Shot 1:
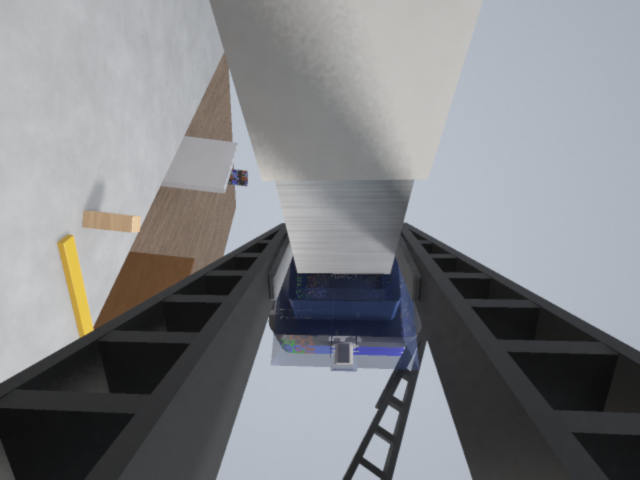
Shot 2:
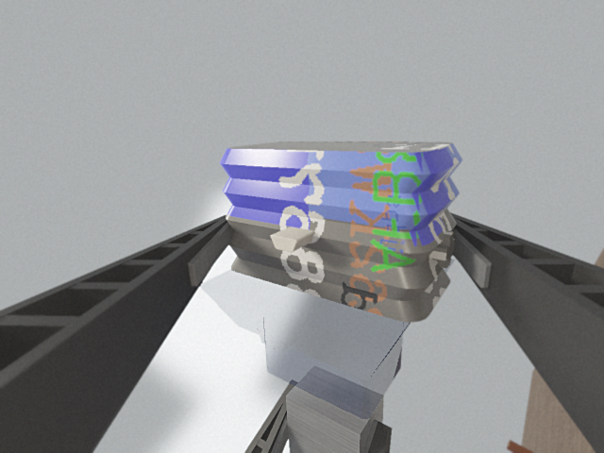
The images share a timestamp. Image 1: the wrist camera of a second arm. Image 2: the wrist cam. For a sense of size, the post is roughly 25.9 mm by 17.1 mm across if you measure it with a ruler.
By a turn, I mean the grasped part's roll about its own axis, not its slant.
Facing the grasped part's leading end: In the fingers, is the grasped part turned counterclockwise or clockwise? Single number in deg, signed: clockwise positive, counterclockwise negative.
-30

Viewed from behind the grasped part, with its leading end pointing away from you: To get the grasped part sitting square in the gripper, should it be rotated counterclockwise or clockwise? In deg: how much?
30° counterclockwise

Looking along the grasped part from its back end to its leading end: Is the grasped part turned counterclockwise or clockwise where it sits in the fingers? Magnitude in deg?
30° clockwise

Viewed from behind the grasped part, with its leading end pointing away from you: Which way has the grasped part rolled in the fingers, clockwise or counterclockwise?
Clockwise
